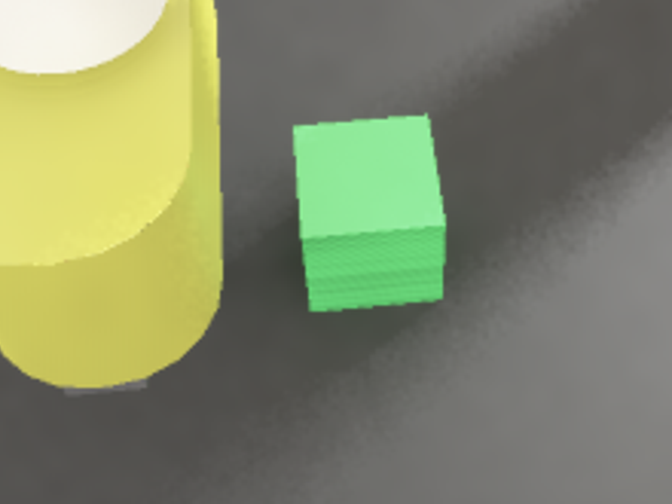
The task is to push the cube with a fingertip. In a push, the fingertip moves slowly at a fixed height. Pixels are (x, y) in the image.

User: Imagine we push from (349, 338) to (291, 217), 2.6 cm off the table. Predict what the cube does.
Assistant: It slides, and turns clockwise by about 45° (seen from above).
